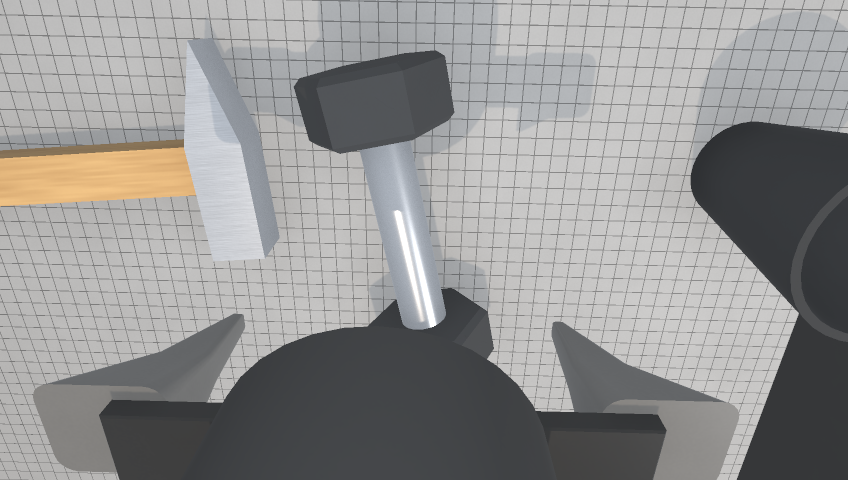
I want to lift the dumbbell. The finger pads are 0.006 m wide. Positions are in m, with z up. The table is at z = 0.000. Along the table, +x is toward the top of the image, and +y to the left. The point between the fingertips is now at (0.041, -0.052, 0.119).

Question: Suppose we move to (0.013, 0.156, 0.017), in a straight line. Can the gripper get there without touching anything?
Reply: Yes

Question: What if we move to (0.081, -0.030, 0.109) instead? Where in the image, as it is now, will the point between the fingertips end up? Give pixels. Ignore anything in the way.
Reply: (329, 201)
